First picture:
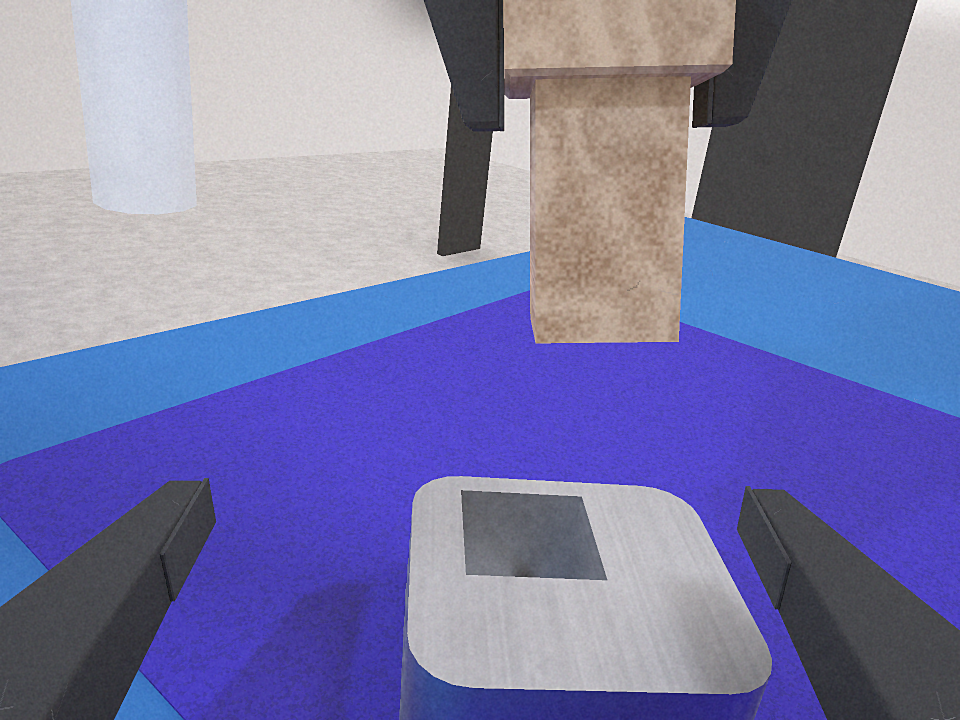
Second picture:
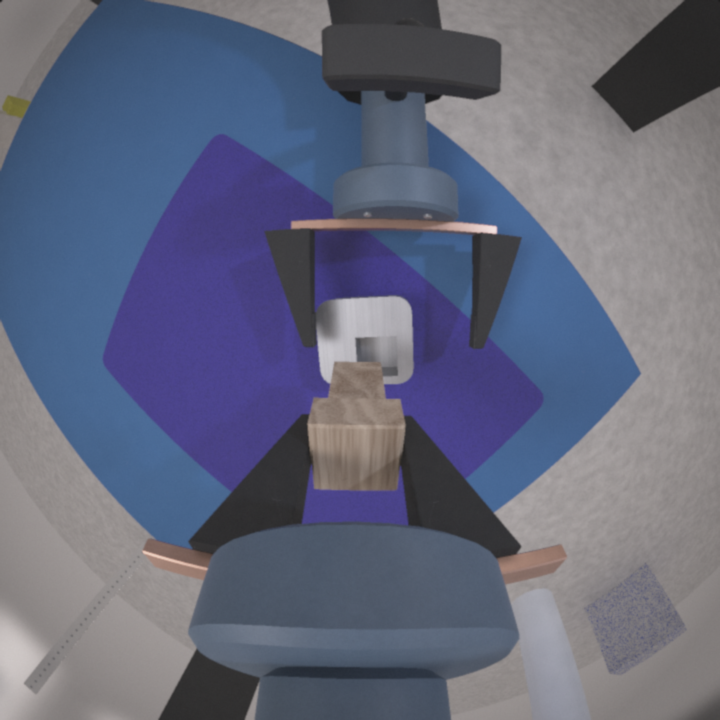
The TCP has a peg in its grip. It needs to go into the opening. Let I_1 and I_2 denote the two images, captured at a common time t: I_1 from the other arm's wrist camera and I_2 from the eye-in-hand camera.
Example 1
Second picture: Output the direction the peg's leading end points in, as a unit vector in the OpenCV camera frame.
[0.00, -0.43, 0.90]
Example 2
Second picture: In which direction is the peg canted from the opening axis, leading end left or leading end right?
Left
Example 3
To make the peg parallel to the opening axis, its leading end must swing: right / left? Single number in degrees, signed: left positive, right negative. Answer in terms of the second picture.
-7
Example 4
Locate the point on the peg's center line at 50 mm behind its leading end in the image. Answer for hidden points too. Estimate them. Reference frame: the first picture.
(603, 49)
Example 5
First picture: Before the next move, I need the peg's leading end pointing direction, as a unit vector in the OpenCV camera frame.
[0.02, 0.97, 0.24]
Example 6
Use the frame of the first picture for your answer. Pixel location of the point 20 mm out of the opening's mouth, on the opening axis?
(542, 452)
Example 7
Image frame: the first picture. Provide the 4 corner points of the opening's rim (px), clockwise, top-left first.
(460, 490), (581, 496), (607, 580), (465, 574)
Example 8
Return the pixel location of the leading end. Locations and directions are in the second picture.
(357, 382)
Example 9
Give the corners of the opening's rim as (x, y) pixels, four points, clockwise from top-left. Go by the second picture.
(355, 337), (396, 336), (397, 376), (357, 377)
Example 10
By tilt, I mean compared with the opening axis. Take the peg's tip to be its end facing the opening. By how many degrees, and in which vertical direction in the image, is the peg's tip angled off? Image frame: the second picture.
11° up
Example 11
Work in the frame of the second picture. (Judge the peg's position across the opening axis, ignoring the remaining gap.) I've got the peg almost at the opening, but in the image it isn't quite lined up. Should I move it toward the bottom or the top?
top
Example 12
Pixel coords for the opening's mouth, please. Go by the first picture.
(529, 532)
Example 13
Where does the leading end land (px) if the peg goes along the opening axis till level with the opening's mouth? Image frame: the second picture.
(366, 361)
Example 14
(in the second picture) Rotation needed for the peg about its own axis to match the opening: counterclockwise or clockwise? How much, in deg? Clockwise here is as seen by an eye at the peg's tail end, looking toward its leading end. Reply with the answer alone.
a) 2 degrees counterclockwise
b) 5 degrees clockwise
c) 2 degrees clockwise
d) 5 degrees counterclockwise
d
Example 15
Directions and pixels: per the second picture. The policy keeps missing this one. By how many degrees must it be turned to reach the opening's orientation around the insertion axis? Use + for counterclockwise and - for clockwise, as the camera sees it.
5°
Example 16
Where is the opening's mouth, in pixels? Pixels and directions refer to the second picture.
(376, 357)
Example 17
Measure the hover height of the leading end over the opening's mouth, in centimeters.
4.65 cm
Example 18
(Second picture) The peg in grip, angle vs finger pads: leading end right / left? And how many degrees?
0 degrees
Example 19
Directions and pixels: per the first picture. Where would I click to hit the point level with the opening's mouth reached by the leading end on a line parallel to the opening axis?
(561, 525)
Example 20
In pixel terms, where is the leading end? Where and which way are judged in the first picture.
(597, 328)
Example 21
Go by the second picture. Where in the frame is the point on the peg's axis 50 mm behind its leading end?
(356, 440)
